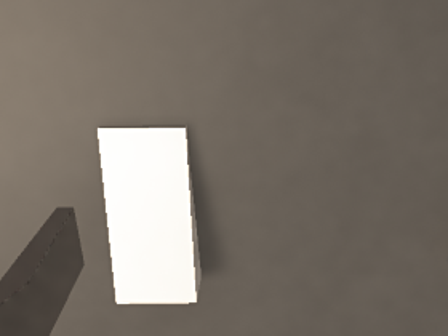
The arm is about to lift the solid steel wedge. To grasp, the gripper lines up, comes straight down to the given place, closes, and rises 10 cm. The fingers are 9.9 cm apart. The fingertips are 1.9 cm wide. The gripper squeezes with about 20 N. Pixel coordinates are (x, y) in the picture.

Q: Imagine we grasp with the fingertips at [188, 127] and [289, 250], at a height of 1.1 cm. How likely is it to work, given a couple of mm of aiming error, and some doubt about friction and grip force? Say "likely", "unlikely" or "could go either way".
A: unlikely
